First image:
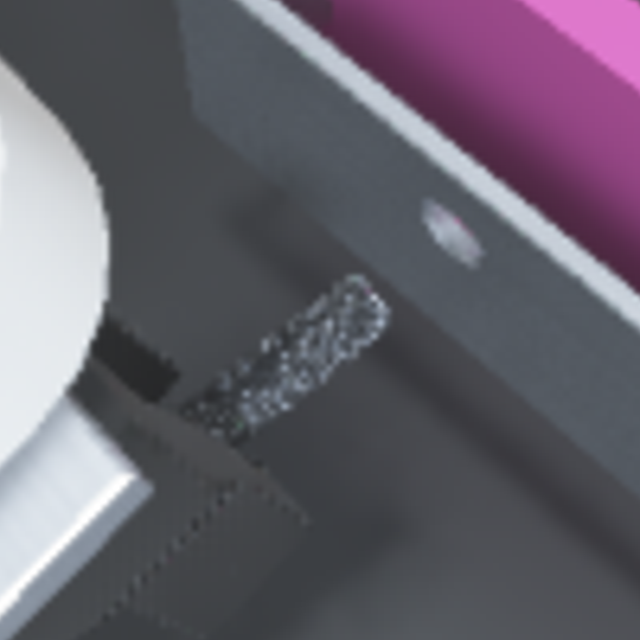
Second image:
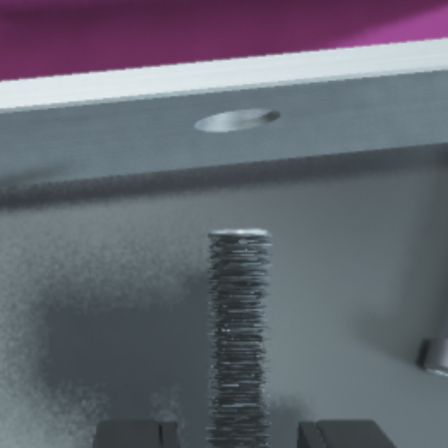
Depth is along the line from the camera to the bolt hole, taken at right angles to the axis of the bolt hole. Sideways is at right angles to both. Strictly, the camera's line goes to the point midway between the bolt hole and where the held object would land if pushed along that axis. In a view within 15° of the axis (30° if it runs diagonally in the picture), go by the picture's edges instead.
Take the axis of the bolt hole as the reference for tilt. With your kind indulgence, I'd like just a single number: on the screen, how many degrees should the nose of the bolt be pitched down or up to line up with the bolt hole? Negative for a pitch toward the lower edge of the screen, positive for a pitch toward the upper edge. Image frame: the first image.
+5.5°
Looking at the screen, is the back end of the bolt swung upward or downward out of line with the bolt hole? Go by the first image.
upward
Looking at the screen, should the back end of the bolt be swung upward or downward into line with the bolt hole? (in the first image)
downward
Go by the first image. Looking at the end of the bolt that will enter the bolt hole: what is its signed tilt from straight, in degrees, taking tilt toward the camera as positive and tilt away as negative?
2.3°
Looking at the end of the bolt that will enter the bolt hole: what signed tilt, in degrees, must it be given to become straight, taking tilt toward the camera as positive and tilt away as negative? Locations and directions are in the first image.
-2.3°
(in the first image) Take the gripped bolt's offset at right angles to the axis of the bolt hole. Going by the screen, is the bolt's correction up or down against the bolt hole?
The correction is down on the screen.
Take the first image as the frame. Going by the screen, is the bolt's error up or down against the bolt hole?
The error is up on the screen.
